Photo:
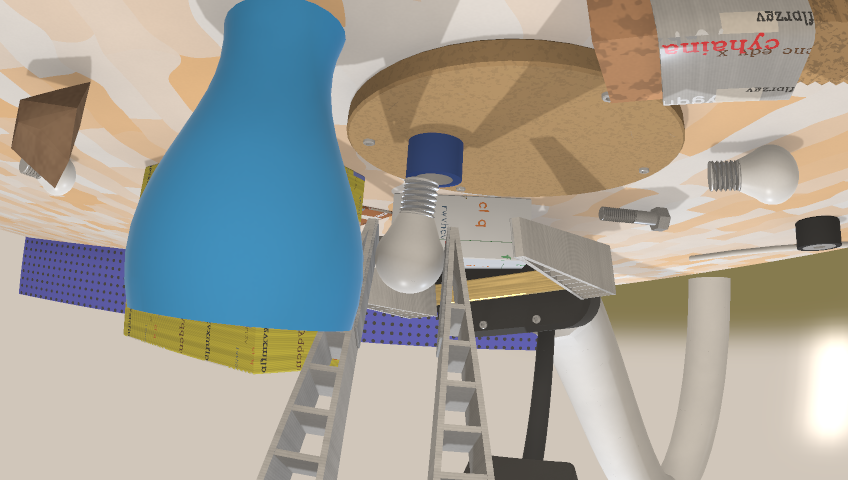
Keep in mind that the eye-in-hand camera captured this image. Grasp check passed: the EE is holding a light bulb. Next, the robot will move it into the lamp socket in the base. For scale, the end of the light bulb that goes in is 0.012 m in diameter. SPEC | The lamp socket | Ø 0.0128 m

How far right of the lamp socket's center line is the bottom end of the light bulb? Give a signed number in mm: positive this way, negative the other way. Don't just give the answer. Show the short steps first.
Leading end at x=422, y=181, lamp socket at x=433, y=179
Gap along the axis ≈ 1.2 mm
Pushed straight in, it lands at x=422, y=177
Its miss has a component of 11.4 px left
Scale that way ≈ 3.01 px/mm
Offset = 11.4 / 3.01 = 3.8 mm
Final answer: -3.8

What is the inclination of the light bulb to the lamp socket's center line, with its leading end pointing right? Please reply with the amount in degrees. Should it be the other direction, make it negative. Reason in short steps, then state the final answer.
Leading end at x=422, y=181
30 mm back along its center line: x=407, y=271
If it were straight, that would be at x=416, y=271
The difference has a component of 8.4 px left
At about 3.12 px/mm, that's 8.4 / 3.12 = 2.7 mm
Its tail end leans asin(2.7 / 30) = 5° that way, so its leading end points right
Final answer: 5

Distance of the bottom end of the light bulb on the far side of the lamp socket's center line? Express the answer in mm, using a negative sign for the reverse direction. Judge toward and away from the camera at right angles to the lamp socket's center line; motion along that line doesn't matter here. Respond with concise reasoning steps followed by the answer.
Leading end at x=422, y=181, lamp socket at x=433, y=179
Gap along the axis ≈ 1.2 mm
Pushed straight in, it lands at x=422, y=177
Its miss has a component of 0.8 px towards the camera
Scale that way ≈ 0.89 px/mm
Offset = 0.8 / 0.89 = 0.9 mm
Final answer: -0.9
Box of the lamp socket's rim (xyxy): [414, 173, 452, 184]
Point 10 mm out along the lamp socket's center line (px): x=431, y=208
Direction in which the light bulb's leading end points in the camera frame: [0.16, -0.98, 0.09]
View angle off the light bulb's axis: 77 degrees
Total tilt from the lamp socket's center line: 7 degrees
